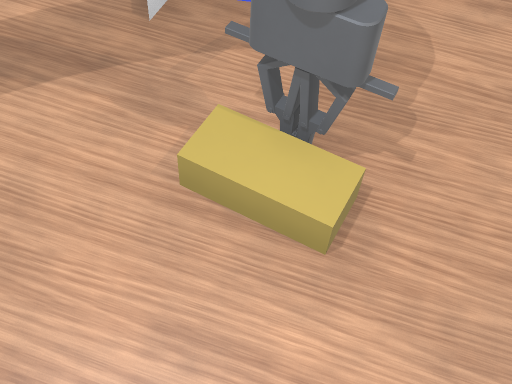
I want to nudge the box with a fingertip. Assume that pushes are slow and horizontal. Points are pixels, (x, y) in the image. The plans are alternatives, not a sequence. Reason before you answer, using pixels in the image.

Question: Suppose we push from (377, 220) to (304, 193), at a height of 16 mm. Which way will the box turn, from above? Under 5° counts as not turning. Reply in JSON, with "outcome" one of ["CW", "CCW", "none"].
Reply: Center of mass: (269, 176)
The line of the push goes through the center of mass.
That leaves almost no lever to turn it.
Answer: {"outcome": "none"}

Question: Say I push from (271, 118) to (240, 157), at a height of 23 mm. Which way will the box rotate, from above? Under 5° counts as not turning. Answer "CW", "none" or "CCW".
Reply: Center of mass: (269, 176)
Looking along the push, its line passes 29 mm right of the center of mass.
Pushing on the right turns it counterclockwise.
Answer: CCW

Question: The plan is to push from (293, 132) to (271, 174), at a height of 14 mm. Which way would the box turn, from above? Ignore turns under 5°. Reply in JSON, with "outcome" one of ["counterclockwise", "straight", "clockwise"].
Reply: Center of mass: (269, 176)
Looking along the push, its line passes 1 mm right of the center of mass.
That leaves almost no lever to turn it.
Answer: {"outcome": "straight"}
